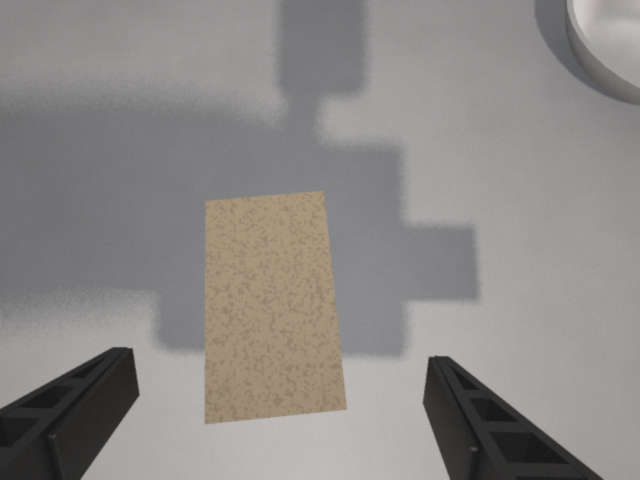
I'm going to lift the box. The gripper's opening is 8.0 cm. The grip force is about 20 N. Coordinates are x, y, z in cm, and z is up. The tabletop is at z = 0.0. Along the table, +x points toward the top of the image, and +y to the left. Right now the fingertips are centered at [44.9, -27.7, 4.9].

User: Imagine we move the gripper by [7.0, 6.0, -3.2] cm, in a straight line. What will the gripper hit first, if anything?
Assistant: The box

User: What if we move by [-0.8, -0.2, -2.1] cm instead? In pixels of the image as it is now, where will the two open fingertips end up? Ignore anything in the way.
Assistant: [171, 393] and [416, 400]

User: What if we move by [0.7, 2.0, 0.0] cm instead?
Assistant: [70, 346] and [351, 354]

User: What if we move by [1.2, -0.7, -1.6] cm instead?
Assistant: [188, 330] and [430, 337]

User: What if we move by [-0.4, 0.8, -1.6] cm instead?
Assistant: [132, 384] and [385, 391]
